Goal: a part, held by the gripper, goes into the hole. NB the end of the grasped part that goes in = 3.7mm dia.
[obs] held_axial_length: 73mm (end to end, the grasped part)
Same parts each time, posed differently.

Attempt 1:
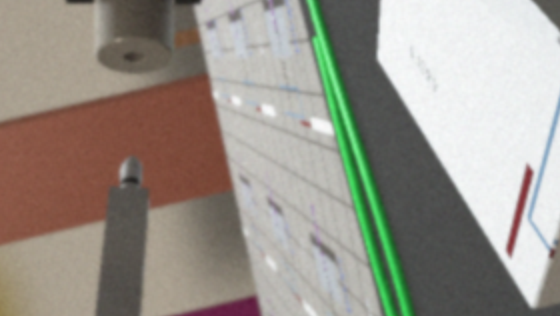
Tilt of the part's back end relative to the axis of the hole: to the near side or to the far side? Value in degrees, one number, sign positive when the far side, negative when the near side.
-21
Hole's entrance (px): (134, 57)

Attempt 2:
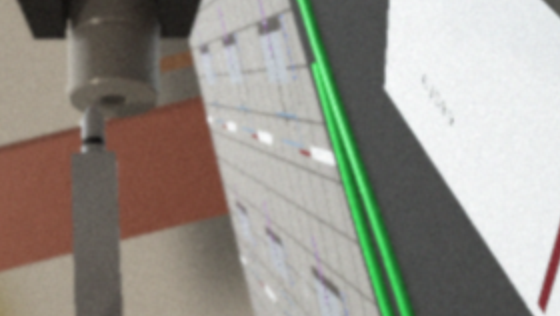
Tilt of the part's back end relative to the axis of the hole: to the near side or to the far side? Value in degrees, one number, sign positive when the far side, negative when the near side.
-1
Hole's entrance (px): (113, 100)

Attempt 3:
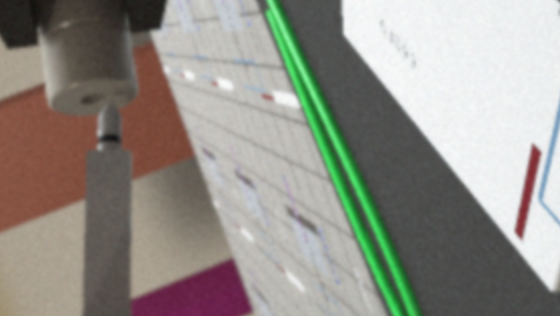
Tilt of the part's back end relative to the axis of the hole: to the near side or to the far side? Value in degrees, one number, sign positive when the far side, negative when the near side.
-3
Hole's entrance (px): (93, 99)

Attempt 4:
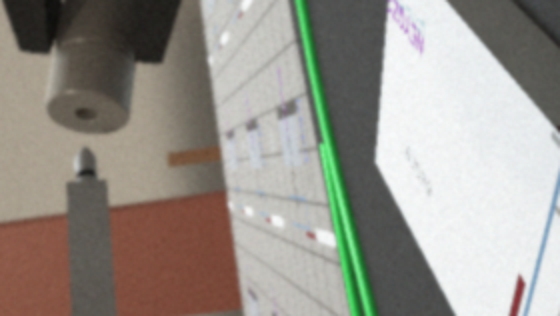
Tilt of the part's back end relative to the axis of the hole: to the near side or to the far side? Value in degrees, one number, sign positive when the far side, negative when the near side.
-12
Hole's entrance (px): (87, 114)
